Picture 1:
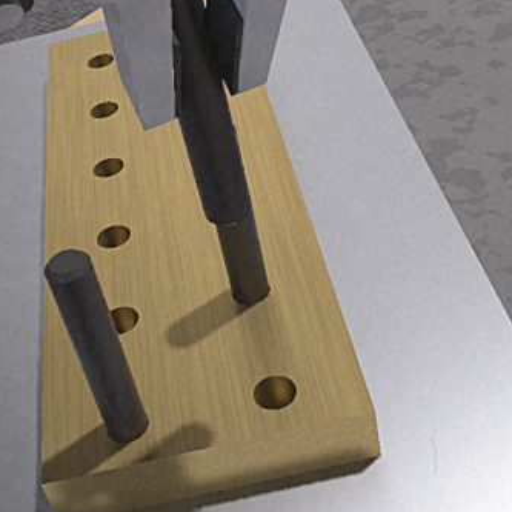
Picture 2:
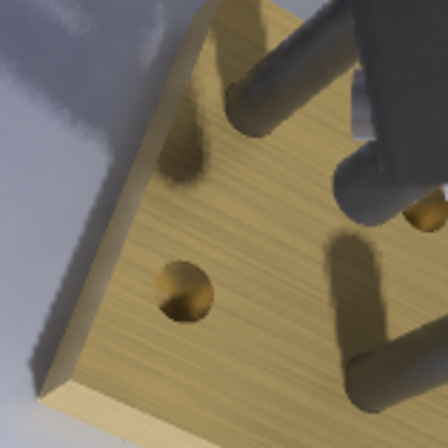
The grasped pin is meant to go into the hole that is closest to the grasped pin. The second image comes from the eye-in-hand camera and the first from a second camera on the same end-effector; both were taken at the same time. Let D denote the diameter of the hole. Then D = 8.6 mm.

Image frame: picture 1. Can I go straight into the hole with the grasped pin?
No. Move the grasped pin 0.7 mm right and 2.8 mm to the near side. Then guide it straight in.
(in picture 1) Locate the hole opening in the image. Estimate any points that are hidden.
(274, 392)
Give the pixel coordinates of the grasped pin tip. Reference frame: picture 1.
(229, 214)
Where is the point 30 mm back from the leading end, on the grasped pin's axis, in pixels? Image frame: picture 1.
(191, 65)
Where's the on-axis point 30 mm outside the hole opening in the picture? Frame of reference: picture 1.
(249, 280)
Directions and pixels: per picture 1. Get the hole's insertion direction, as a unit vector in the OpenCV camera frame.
[0.21, 0.77, 0.60]
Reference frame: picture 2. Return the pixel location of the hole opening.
(183, 291)
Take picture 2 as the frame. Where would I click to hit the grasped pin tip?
(360, 194)
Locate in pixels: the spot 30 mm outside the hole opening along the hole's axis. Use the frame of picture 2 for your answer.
(283, 224)
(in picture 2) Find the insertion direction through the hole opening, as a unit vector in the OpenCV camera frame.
[-0.54, 0.26, 0.80]
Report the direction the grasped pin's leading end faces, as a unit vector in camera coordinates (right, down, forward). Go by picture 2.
[-0.54, 0.28, 0.79]
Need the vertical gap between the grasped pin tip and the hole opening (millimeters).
43.4 mm
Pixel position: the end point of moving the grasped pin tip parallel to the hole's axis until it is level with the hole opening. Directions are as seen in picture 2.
(203, 296)
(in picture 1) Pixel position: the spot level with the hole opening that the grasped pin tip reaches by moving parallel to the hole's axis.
(268, 382)
